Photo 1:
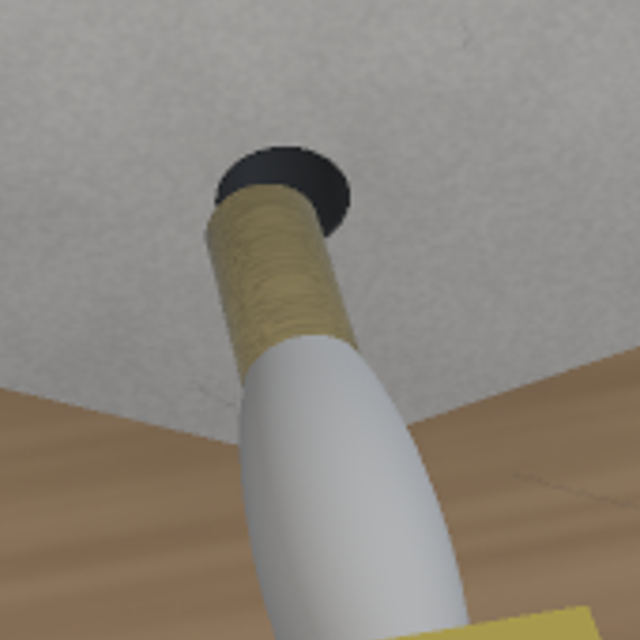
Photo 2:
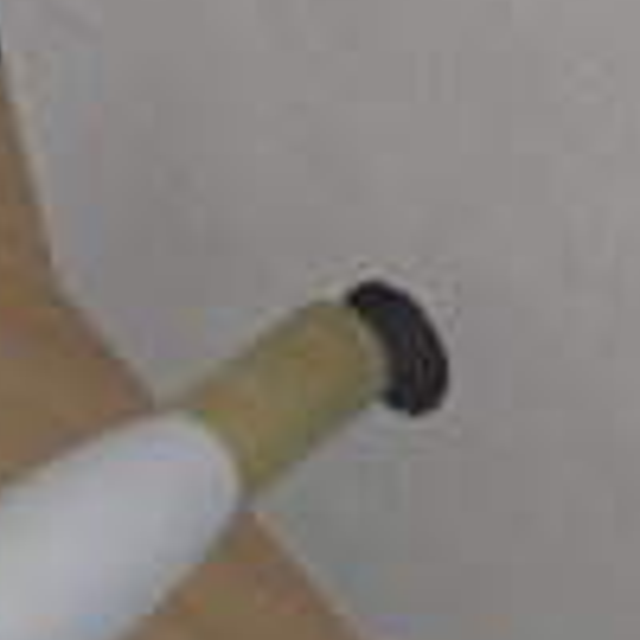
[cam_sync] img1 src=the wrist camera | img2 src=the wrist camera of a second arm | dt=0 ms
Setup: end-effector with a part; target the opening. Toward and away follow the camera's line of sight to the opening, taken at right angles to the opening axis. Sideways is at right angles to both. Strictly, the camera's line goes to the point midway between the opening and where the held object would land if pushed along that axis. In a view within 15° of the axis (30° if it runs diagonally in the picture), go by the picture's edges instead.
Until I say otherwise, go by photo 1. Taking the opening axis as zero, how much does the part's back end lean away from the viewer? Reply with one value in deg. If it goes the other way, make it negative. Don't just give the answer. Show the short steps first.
If it were straight, the part would be seen about 40° from end-on
It's seen about 39° from end-on
Its back end leans 40 - 39 = 1° toward the viewer, so its leading end points away from the viewer
Final answer: -1

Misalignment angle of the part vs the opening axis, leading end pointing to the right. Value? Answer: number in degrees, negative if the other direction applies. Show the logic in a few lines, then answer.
Leading end at [260, 227]
30 mm back along its center line: [348, 537]
If it were straight, that would be at [281, 551]
The difference has a component of 67.2 px to the right
At about 16.99 px/mm, that's 67.2 / 16.99 = 4.0 mm
Its back end leans asin(4.0 / 30) = 8° that way, so its leading end points to the left
Final answer: -8

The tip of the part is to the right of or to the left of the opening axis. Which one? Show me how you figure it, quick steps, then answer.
Leading end at [260, 227], opening at [283, 200]
Gap along the axis ≈ 3.3 mm
Pushed straight in, it lands at [259, 197]
Its miss has a component of 23.9 px to the left
Scale that way ≈ 14.18 px/mm
Offset = 23.9 / 14.18 = 1.7 mm
Final answer: left

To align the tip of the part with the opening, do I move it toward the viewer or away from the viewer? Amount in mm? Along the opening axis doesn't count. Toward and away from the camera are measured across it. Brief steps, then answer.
Photo 1: leading end at [260, 227], opening at [283, 200]
Photo 2: leading end at [340, 353], opening at [393, 348]
Let g be the gap along the axis, d the offset away from photo 1's camera, and s the offset to the right in photo 1
s ≈ -1.7 mm
In photo 1 it looks 1.8 mm out along the axis: 0.63 g + 0.78 d + 0.01 s = 1.8
In photo 2 it looks -1.5 mm across the axis (down is positive): 0.66 d + 0.75 s = -1.5
Solving: g = 3.3 mm, d = -0.3 mm
Final answer: 0.3 mm away

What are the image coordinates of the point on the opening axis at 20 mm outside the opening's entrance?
[298, 397]

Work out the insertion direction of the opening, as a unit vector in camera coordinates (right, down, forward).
[-0.09, -0.62, 0.78]

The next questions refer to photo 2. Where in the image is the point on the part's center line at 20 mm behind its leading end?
[150, 498]

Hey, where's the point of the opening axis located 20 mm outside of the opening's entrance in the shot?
[175, 478]

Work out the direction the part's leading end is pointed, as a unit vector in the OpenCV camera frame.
[0.65, -0.43, 0.63]

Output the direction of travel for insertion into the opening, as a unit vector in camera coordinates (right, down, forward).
[0.74, -0.39, 0.54]

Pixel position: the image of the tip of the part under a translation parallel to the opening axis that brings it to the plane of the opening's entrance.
[374, 332]

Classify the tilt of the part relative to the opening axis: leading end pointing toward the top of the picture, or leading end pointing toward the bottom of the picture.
up

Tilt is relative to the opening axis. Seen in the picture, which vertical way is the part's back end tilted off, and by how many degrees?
Down, 5°
